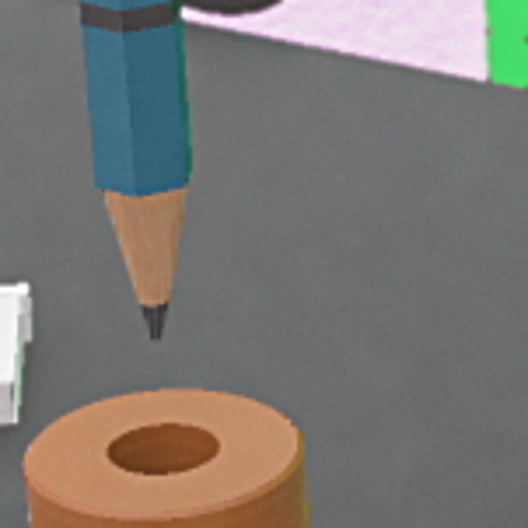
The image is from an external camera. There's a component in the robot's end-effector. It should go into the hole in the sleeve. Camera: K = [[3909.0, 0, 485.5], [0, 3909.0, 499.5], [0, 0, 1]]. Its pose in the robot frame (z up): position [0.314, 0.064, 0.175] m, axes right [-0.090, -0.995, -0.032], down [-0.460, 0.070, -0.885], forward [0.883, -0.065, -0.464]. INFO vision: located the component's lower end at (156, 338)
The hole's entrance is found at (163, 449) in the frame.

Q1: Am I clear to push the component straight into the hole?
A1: Yes. It's lined up and straight, so push it straight in.
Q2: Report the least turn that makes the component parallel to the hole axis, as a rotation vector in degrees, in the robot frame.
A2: [0, 0, 0]
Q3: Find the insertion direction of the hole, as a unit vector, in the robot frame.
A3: [0.00, 0.00, -1.00]
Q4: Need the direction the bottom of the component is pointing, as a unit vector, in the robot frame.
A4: [0.00, 0.00, -1.00]
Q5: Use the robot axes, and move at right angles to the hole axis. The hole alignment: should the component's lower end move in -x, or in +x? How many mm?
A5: +x, 0.3 mm
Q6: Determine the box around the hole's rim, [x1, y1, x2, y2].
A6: [106, 423, 220, 475]
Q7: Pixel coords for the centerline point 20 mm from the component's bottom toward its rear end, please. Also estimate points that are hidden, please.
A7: (135, 75)
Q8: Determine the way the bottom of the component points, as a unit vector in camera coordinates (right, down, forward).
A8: [0.03, 0.89, 0.46]
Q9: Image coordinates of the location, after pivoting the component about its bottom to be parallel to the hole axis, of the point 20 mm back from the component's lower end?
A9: (136, 75)
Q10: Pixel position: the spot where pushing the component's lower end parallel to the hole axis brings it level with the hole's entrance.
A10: (165, 451)
